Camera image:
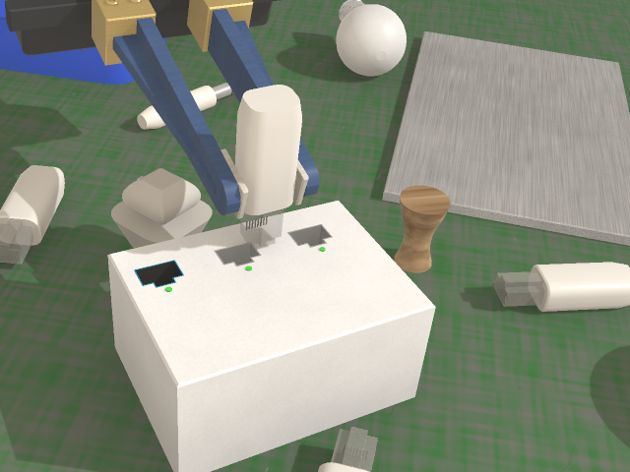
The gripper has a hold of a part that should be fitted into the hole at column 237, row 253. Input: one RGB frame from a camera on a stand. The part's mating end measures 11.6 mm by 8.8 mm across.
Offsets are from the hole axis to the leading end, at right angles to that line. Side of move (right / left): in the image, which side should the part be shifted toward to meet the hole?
Left

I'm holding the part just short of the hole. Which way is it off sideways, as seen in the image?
Right.

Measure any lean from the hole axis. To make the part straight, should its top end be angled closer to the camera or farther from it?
It should be angled farther from the camera.

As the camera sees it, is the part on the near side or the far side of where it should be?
the far side

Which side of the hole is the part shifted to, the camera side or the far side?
The far side, 7.9 mm.
